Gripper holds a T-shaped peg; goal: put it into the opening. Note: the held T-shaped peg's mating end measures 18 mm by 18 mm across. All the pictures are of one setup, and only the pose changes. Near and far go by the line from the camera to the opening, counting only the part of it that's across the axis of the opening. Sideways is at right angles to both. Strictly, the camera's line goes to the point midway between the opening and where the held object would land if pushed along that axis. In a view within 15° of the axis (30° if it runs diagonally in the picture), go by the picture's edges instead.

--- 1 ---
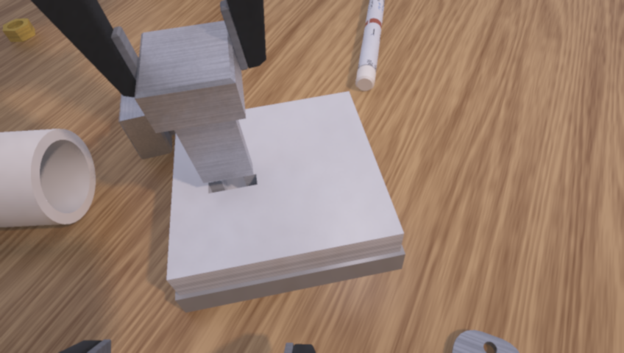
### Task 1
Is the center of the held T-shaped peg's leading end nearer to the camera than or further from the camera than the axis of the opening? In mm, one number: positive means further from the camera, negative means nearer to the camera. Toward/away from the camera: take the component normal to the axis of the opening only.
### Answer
0.0

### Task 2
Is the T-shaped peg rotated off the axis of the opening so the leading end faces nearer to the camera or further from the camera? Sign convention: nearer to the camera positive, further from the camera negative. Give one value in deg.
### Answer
-7
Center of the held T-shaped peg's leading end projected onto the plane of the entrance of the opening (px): (231,170)

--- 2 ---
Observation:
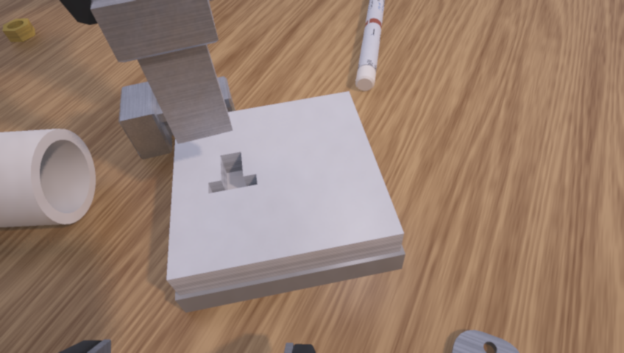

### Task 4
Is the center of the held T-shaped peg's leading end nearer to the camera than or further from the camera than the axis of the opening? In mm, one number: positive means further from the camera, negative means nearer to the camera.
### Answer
+3.8

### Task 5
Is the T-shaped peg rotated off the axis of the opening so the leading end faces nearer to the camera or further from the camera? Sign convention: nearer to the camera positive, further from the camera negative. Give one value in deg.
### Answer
0
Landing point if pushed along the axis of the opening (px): (221,166)

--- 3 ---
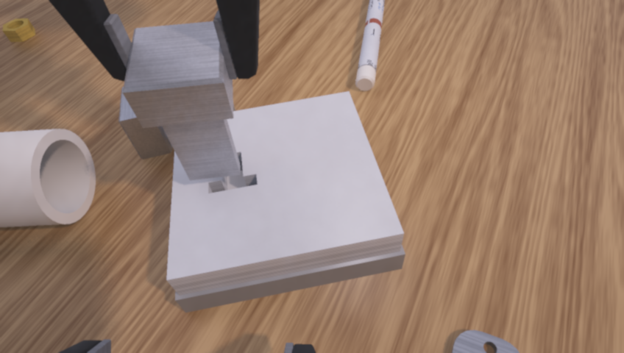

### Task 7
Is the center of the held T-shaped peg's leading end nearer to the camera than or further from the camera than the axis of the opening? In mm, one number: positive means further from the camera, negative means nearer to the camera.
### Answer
+2.6

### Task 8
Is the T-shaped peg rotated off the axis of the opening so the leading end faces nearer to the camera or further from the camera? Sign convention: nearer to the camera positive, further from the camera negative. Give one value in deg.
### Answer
-7
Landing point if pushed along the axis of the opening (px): (220,169)

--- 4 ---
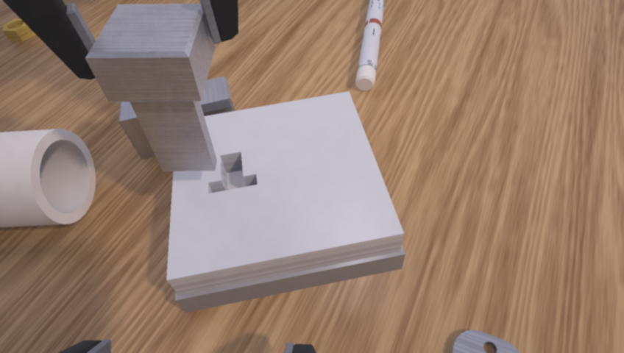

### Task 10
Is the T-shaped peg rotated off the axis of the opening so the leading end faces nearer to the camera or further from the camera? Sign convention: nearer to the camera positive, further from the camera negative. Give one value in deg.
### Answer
-2
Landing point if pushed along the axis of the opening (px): (203,174)

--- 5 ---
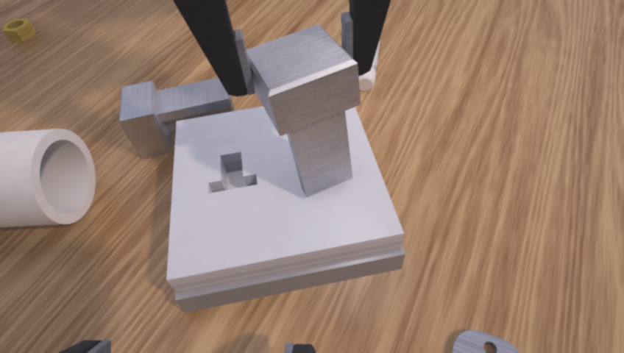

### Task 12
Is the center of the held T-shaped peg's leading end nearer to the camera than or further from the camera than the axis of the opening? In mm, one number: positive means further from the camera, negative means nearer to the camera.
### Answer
-11.6

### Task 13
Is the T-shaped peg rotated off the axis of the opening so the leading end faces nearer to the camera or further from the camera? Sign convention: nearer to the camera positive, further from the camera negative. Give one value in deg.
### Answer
+3
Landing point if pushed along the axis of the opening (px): (320,174)

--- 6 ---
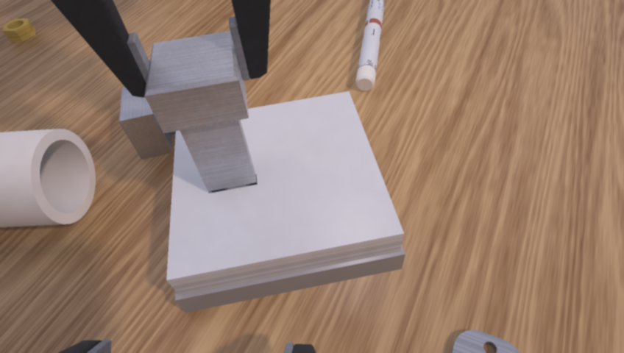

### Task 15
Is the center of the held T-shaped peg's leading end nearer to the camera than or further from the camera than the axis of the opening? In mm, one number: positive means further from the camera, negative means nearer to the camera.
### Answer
0.0

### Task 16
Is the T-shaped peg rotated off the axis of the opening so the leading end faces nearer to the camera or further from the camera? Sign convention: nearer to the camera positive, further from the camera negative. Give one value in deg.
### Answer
0
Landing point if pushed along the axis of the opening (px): (231,170)

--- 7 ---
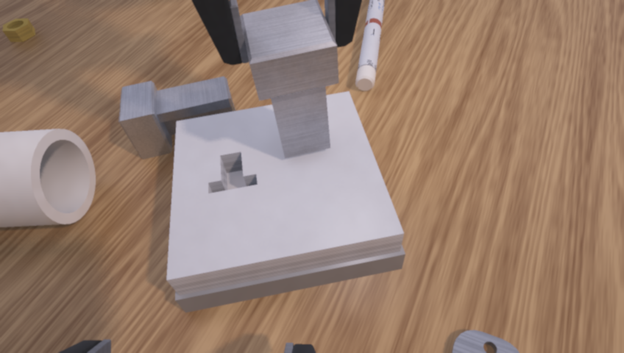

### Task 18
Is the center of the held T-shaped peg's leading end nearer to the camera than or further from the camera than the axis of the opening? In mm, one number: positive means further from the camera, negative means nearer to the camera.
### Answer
+7.1

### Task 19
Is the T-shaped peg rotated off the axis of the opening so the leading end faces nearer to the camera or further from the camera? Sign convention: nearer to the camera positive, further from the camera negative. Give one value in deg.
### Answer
-3
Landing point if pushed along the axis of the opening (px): (303,141)
